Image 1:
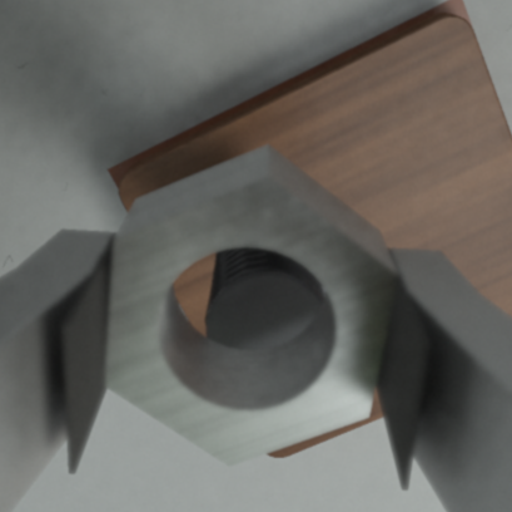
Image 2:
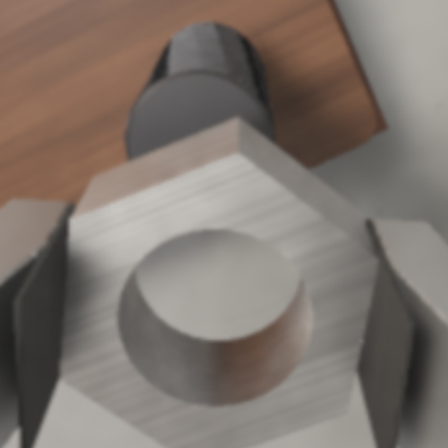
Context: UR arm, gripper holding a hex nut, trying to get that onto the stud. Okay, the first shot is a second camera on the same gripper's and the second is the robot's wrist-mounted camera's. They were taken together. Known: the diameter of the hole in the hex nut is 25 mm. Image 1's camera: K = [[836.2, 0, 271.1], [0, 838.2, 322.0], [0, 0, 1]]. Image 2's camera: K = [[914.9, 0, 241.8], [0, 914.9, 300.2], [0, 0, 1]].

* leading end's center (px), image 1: [250, 280]
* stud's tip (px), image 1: [268, 332]
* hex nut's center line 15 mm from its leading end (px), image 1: [248, 316]
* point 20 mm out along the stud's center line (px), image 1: [268, 383]
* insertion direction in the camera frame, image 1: [0.00, -0.40, 0.92]
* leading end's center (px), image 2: [218, 264]
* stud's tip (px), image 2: [199, 146]
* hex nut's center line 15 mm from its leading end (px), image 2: [216, 304]
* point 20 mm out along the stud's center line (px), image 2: [194, 182]
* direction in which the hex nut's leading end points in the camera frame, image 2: [0.00, -0.40, 0.92]
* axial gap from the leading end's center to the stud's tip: 12 mm
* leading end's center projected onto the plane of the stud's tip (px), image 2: [219, 236]
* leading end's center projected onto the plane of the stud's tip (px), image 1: [251, 255]

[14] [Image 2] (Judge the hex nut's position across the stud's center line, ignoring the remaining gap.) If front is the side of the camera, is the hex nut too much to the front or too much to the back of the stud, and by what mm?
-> Too much to the back, 14 mm.

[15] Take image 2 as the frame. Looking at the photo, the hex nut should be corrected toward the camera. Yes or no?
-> Yes
